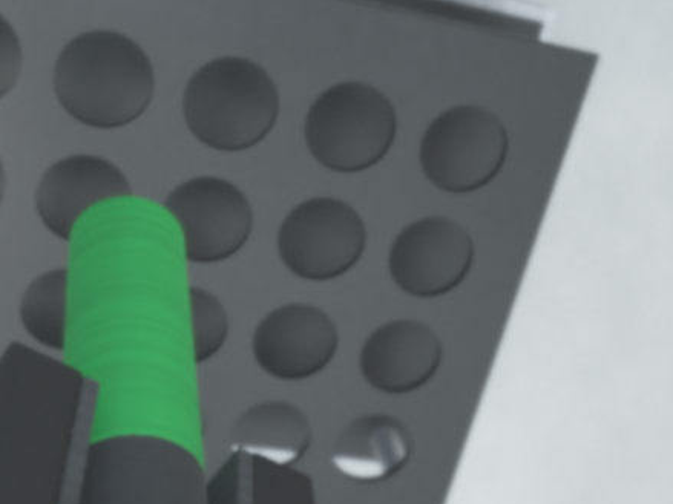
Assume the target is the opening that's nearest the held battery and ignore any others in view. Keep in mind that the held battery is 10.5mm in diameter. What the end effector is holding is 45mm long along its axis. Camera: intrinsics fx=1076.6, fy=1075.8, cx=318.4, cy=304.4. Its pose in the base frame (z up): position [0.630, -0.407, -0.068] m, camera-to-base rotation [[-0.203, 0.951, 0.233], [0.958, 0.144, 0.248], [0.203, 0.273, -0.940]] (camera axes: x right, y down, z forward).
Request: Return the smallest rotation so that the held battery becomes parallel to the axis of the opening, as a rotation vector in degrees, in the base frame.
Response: [2, -13, 0]
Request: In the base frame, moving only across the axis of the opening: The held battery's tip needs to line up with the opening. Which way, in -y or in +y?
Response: -y
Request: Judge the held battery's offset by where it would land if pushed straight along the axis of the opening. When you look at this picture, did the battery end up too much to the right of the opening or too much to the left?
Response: right
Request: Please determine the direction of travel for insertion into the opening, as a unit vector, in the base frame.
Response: [-0.17, 0.00, -0.99]
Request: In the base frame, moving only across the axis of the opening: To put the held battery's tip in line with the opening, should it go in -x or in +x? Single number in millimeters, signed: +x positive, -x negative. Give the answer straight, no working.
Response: -2.8
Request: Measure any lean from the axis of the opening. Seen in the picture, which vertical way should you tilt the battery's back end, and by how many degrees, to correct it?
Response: Up, 13°
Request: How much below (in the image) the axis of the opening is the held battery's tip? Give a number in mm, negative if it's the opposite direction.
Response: 3.5
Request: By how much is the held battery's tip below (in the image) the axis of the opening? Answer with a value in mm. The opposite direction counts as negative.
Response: 3.5
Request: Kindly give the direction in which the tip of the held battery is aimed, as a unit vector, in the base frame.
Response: [-0.38, -0.04, -0.92]
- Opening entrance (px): (104, 80)
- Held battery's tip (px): (127, 241)
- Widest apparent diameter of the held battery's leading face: 110 px
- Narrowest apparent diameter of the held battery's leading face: 88 px
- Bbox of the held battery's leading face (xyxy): [71, 195, 181, 284]
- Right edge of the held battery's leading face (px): (181, 238)
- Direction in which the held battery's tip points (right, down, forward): [-0.15, -0.62, 0.77]
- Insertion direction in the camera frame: [-0.16, -0.43, 0.89]
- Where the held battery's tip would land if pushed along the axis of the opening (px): (124, 105)
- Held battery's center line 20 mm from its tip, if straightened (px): (129, 340)
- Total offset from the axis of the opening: 4.2 mm
